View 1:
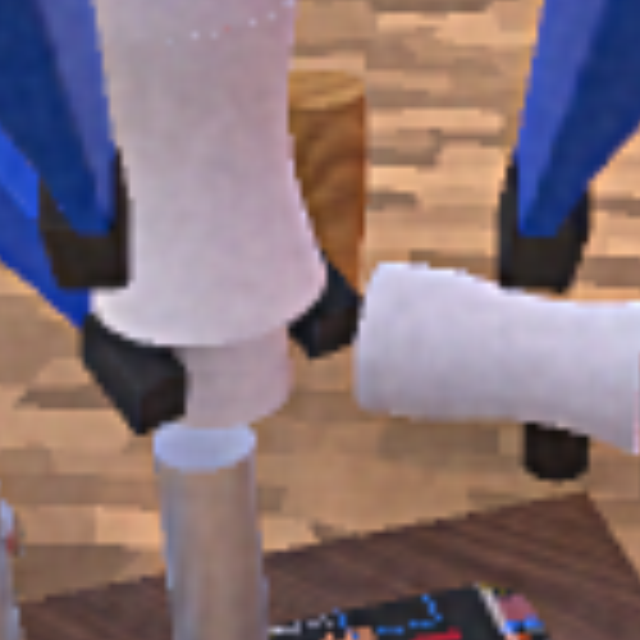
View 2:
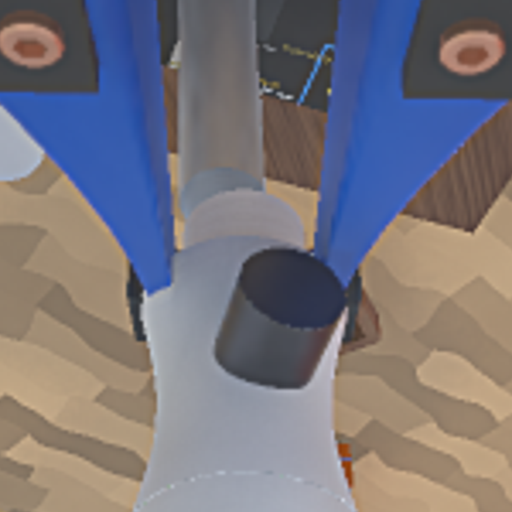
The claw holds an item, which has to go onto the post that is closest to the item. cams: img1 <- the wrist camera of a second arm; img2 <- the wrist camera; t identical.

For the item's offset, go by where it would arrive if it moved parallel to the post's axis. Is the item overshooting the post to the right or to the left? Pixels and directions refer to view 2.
right

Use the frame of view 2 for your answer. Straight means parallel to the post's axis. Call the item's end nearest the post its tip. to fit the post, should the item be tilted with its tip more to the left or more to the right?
left

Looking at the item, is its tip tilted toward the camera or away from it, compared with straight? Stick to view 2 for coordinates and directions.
away
